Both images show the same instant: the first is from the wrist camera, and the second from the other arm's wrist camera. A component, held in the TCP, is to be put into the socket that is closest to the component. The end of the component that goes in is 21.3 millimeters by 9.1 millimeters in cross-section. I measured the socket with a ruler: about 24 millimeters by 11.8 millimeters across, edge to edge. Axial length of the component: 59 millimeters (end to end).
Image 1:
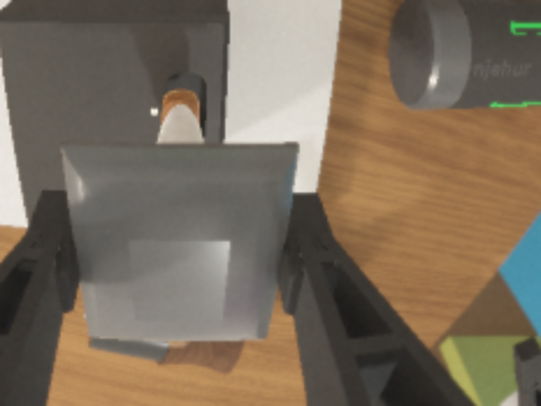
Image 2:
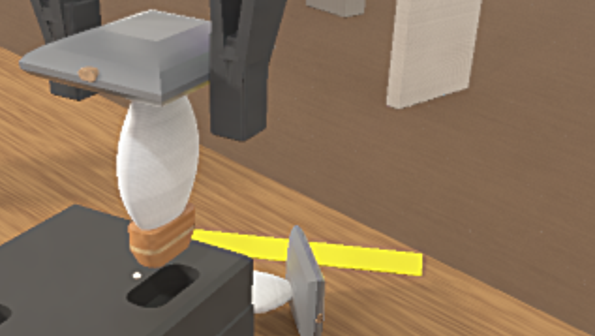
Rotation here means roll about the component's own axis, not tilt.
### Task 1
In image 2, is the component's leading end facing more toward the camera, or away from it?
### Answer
away
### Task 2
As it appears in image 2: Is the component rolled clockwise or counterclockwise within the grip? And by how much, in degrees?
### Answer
0°
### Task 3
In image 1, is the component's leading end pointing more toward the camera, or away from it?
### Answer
away
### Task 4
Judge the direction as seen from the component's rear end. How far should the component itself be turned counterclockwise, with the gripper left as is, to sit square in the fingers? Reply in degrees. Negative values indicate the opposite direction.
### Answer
0
